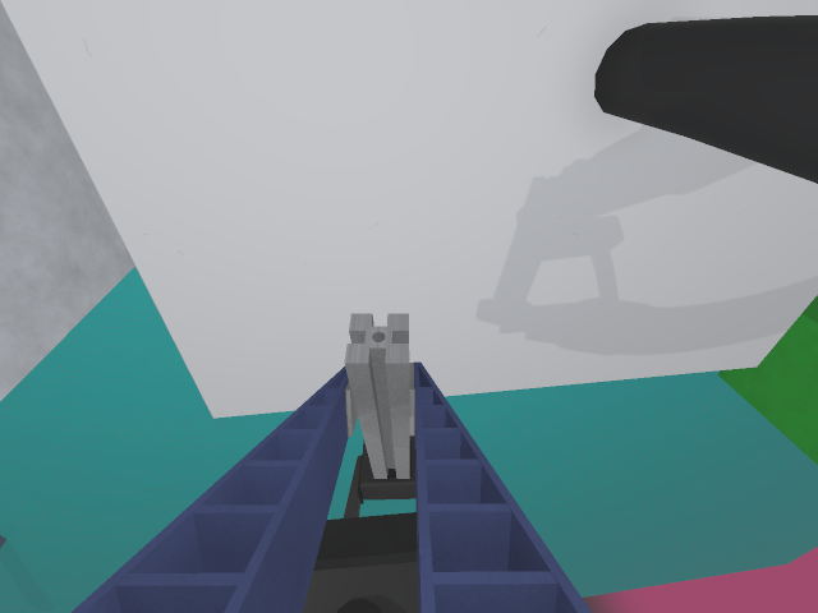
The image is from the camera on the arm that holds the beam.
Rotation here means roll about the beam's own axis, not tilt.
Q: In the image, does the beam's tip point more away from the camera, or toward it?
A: away

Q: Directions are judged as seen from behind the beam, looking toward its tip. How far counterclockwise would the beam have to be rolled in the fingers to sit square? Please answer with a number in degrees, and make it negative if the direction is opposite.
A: 0
